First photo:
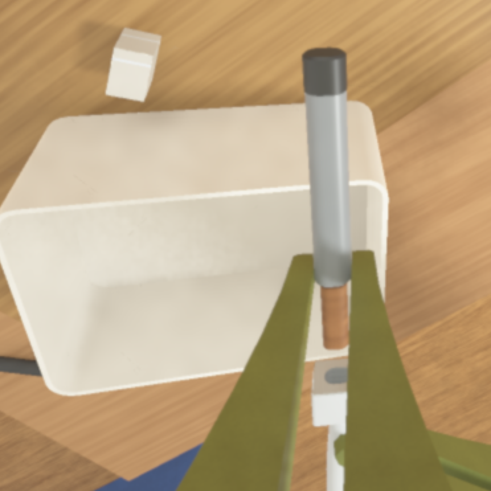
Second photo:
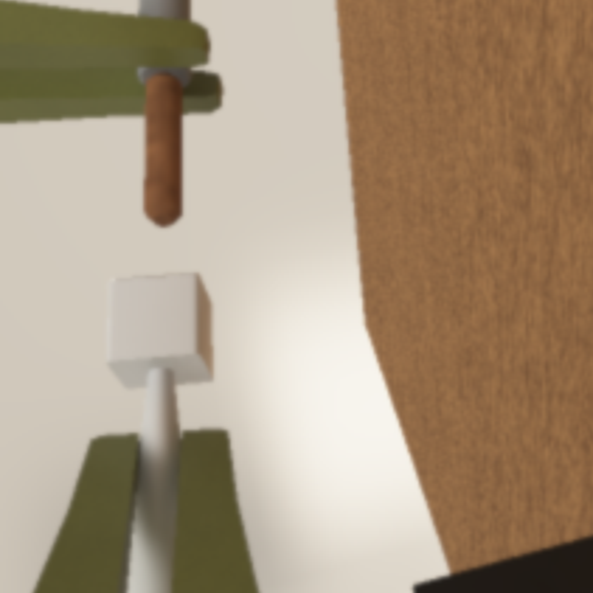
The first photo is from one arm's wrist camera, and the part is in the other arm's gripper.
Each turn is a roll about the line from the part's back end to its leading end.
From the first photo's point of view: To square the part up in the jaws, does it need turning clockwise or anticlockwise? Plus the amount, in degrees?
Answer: Anticlockwise, 7 degrees

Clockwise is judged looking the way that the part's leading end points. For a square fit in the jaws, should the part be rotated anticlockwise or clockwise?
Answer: Clockwise

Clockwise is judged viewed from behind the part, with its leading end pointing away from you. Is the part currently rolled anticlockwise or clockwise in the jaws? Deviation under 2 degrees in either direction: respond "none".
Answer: Anticlockwise

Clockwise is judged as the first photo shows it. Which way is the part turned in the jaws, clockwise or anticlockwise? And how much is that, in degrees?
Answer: Clockwise, 7 degrees
